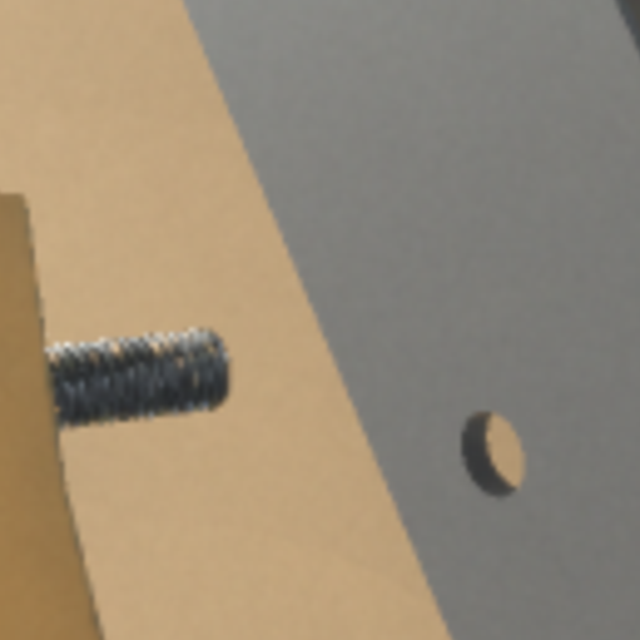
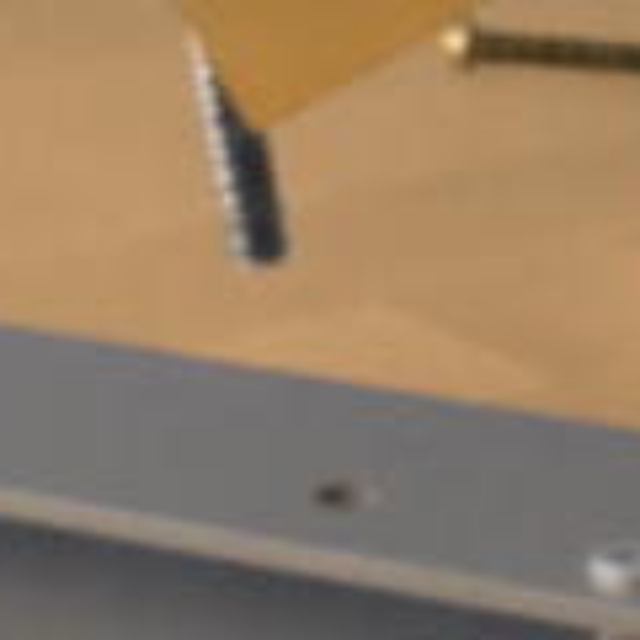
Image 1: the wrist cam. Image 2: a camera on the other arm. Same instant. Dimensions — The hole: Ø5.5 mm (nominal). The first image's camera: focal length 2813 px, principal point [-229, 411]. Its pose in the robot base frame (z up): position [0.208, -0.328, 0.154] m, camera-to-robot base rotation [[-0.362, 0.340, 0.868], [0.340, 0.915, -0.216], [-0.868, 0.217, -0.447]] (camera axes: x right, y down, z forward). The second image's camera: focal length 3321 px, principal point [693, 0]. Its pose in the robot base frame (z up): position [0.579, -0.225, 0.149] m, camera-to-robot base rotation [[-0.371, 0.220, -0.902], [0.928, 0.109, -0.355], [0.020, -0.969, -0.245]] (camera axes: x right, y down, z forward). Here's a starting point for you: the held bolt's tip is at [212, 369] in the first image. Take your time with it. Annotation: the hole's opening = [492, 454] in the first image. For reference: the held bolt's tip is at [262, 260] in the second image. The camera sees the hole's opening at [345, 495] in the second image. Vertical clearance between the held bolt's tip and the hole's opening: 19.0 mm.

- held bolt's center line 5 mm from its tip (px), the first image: [136, 378]
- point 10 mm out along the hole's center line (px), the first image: [367, 491]
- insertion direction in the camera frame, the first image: [0.87, -0.22, 0.45]
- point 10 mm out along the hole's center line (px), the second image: [344, 385]
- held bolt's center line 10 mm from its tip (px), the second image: [241, 149]
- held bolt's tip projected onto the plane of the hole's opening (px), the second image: [265, 468]
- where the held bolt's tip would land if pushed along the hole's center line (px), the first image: [458, 304]
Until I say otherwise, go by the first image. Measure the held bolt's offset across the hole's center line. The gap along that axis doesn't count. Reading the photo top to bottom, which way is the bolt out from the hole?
Toward the top
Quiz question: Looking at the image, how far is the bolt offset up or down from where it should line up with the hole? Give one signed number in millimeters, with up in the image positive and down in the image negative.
+9.5 mm
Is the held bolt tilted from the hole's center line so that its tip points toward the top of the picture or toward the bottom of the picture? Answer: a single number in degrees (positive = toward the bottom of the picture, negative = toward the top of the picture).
7.4
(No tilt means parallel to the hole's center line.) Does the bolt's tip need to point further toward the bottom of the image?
No
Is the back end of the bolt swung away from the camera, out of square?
Yes
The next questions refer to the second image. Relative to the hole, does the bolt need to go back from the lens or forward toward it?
Forward toward the lens, 6.6 mm.
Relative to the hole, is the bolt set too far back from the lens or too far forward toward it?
Too far back from the lens, 6.6 mm.
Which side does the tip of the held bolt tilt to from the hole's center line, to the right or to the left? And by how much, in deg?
9.6° right
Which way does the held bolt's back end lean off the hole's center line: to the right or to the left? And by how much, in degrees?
9.6° left
